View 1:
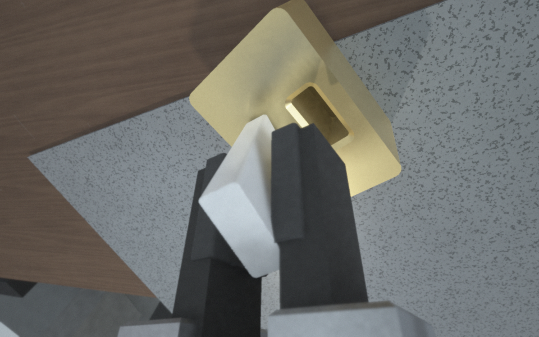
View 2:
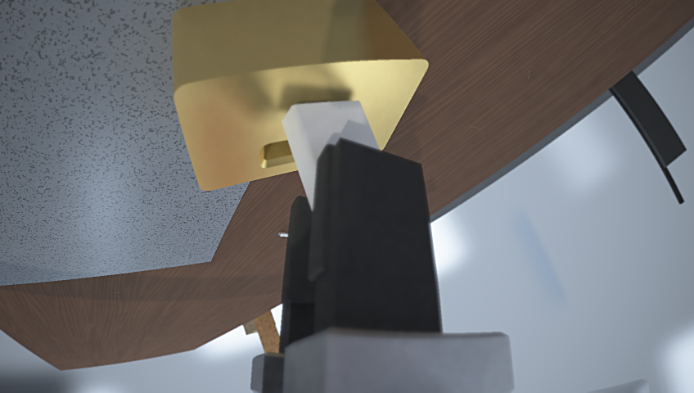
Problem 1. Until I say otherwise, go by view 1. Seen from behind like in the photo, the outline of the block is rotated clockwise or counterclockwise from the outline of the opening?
clockwise

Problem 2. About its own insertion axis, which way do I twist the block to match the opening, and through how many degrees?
Counterclockwise, through 12 degrees.

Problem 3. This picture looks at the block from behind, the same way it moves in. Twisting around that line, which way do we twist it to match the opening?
Counterclockwise.

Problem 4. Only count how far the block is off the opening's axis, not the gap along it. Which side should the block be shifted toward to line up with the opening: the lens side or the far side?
the lens side

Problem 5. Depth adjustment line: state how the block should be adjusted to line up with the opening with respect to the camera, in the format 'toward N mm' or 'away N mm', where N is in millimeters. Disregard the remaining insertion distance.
toward 15.7 mm

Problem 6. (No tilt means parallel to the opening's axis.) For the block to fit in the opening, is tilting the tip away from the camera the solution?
No

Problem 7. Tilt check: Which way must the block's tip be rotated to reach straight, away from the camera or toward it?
The tip must be rotated 13° toward the camera.

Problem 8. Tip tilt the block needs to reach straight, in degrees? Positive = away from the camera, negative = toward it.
-13°

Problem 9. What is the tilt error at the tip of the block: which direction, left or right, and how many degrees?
Left, 5°

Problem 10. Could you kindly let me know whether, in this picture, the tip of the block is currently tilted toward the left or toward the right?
The tip is tilted toward the left.

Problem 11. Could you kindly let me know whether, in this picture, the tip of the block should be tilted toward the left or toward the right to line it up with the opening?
The tip should be tilted toward the right.

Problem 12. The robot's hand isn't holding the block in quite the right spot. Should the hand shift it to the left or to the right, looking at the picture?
It should shift it to the right.

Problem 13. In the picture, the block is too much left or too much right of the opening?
Too much left

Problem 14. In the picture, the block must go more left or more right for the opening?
More right
